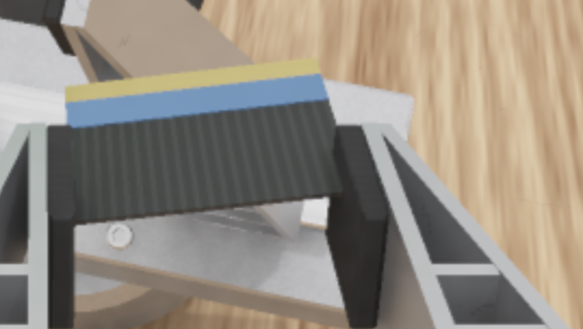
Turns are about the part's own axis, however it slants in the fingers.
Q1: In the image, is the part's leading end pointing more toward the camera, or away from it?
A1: away
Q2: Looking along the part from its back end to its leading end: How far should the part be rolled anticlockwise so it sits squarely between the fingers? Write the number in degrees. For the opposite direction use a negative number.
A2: -7
